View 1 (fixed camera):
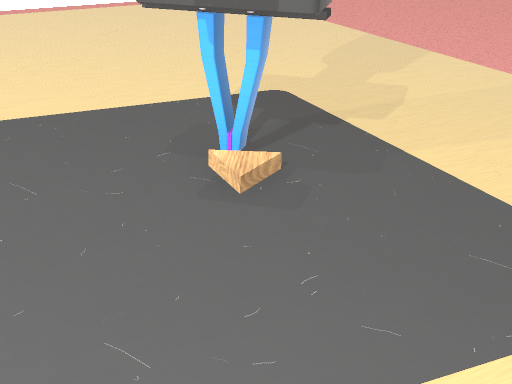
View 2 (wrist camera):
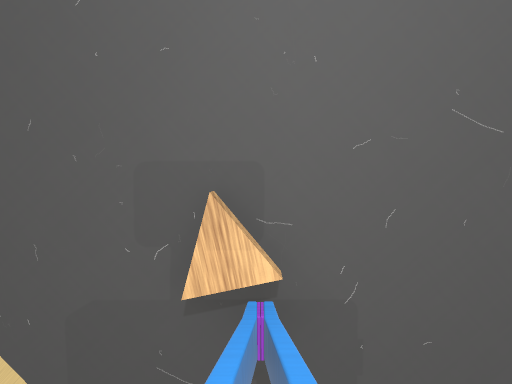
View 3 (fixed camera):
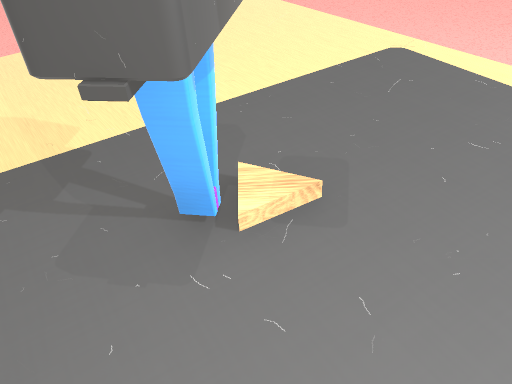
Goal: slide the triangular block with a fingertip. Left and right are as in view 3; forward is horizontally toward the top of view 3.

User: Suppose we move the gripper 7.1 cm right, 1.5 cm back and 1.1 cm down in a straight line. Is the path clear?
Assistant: No
